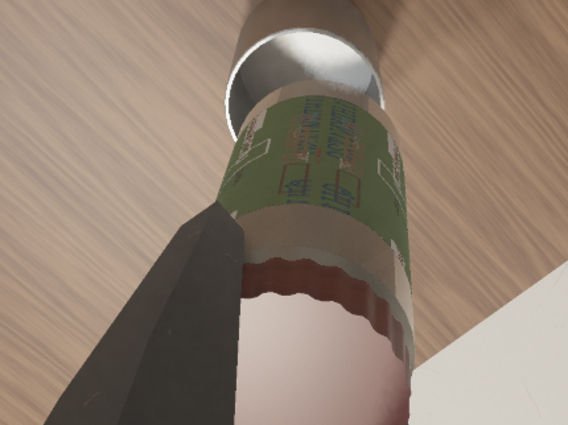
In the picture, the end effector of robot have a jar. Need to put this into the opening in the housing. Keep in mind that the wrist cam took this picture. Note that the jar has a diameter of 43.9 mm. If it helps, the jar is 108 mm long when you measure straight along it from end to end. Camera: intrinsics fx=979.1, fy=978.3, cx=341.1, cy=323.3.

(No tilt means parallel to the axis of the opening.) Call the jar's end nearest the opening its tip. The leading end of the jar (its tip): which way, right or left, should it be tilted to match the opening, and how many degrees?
Left, 3°

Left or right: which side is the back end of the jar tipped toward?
Left

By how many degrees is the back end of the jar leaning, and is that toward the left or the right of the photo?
3°, toward the left.

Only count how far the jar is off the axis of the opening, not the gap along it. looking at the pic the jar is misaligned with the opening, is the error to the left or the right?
to the right

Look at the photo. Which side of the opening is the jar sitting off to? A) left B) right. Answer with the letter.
B
